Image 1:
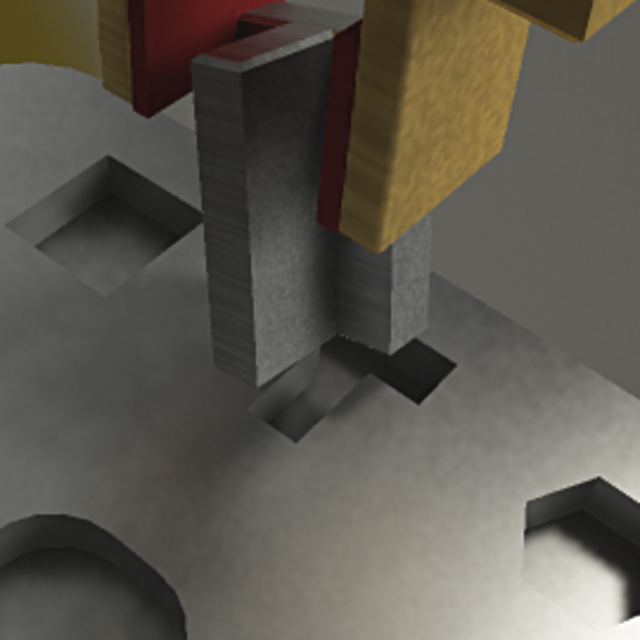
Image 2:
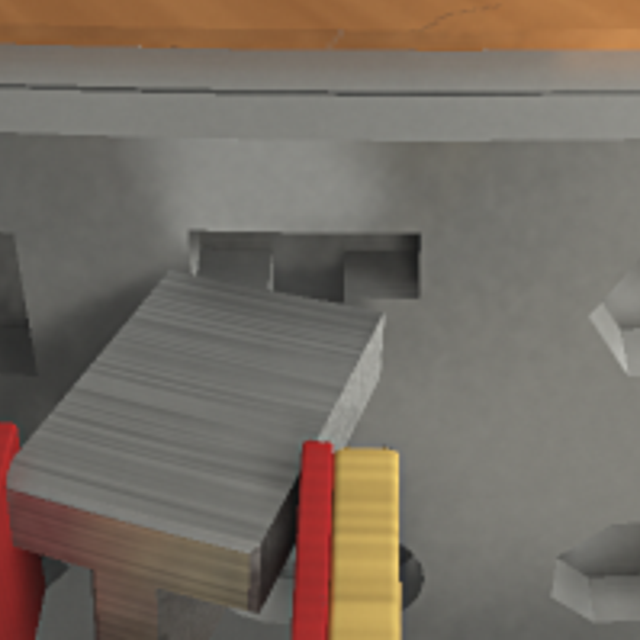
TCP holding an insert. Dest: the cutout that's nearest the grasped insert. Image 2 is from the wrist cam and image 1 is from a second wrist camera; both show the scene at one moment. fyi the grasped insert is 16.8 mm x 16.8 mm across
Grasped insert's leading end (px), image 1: (298, 341)
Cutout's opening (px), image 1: (330, 369)
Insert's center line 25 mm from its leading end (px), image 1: (289, 77)
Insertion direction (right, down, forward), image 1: [0.00, 0.64, 0.77]
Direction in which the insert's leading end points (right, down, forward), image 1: [0.07, 0.85, 0.53]
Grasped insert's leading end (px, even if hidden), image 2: (274, 379)
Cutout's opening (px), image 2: (306, 318)
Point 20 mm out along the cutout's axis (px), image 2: (294, 510)
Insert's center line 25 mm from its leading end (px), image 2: (149, 578)
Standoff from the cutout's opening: 4.5 mm
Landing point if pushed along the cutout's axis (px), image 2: (277, 339)
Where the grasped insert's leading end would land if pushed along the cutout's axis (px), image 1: (295, 372)
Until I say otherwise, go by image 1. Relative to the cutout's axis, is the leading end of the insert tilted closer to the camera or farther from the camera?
Closer
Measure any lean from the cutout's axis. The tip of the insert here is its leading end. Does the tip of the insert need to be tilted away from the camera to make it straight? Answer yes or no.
yes
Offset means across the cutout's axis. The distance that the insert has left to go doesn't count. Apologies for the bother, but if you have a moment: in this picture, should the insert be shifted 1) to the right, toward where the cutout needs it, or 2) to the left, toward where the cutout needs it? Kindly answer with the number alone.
1
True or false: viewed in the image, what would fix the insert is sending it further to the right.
True
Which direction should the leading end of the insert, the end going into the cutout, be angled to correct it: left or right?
left
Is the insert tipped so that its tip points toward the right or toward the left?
Its tip points toward the right.
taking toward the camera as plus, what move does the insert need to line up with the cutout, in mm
-0.8 mm
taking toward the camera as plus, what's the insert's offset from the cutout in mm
+0.8 mm
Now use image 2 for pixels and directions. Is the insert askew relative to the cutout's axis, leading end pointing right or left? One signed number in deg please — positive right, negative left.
15.9
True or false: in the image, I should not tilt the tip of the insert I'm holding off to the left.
False
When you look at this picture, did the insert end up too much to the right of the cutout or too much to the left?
left
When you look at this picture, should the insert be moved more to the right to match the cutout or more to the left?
right
